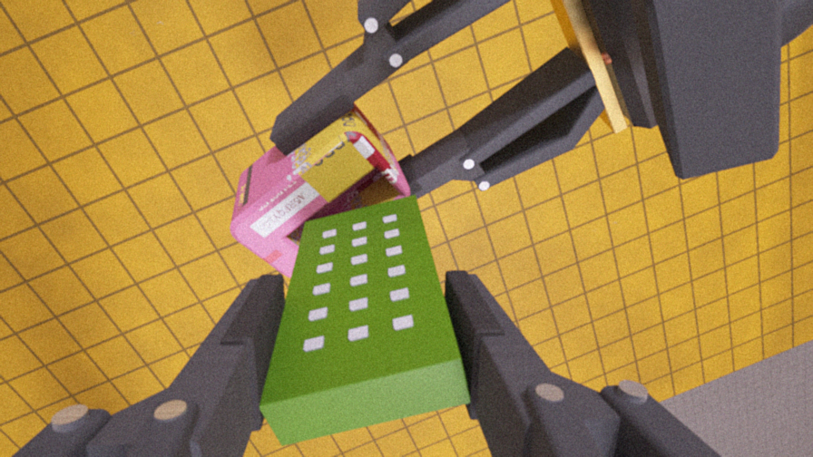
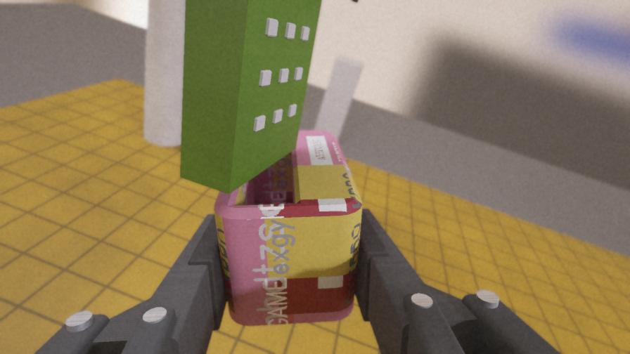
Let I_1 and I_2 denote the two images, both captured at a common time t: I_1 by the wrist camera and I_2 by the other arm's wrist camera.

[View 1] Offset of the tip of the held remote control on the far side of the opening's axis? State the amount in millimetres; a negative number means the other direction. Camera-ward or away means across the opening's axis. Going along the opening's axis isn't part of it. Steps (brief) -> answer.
View 1: tip at (365, 223), opening at (343, 217)
View 2: tip at (248, 160), opening at (268, 166)
Let g be the gap along the axis, d the offset away from view 1's camera, and s the offset to the right in view 1
s ≈ 8.4 mm
In view 1 it looks 4.4 mm out along the axis: 0.56 g + 0.83 d - 0.03 s = 4.4
In view 2 it looks 2.1 mm out along the axis: 0.91 g + 0.22 d - 0.34 s = 2.1
Solving: g = 4.9 mm, d = 2.3 mm
Answer: +2.3
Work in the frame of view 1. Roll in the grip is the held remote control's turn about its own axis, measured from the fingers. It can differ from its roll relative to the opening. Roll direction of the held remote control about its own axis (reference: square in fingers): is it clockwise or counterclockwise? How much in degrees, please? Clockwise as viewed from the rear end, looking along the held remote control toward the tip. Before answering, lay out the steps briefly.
Across its tip, its midline runs from (311, 237) to (419, 210)
Square in the fingers, that would run from (308, 224) to (420, 223)
So it's rolled about 15° counterclockwise
Answer: Counterclockwise, 15°
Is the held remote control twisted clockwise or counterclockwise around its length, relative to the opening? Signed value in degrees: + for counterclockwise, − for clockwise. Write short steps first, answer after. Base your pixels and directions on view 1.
Across its tip, its midline runs from (311, 237) to (419, 210)
Matched to the opening, that would run from (322, 254) to (410, 191)
So it's rolled about 23° clockwise
Answer: -23
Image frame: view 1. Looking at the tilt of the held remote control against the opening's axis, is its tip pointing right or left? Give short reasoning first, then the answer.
Tip at (365, 223)
50 mm back along its center line: (365, 294)
If it were straight, that would be at (386, 307)
The difference has a component of 17.5 px left
At about 3.06 px/mm, that's 17.5 / 3.06 = 5.7 mm
Its rear end leans asin(5.7 / 50) = 7° that way, so its tip points right
Answer: Right
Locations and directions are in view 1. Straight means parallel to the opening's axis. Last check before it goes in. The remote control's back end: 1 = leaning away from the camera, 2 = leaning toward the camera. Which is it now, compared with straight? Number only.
2
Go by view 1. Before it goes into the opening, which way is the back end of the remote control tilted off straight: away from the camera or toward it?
The back end is tilted 8° toward the camera.
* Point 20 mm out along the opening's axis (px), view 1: (348, 245)
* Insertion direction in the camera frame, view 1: [-0.21, -0.57, 0.79]
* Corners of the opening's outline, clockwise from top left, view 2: (249, 142), (291, 141), (295, 201), (233, 203)
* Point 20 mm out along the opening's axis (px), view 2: (265, 110)
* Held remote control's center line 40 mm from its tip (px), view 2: (263, 29)
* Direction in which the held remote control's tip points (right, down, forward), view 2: [-0.19, 0.90, 0.40]
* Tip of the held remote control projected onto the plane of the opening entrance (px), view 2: (249, 174)
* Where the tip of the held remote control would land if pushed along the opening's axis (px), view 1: (363, 217)
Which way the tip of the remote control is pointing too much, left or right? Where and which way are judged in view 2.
It points too much to the left.
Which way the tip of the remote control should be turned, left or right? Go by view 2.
It should be turned to the right.
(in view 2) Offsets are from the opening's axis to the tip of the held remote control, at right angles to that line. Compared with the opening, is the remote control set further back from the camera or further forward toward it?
Further forward
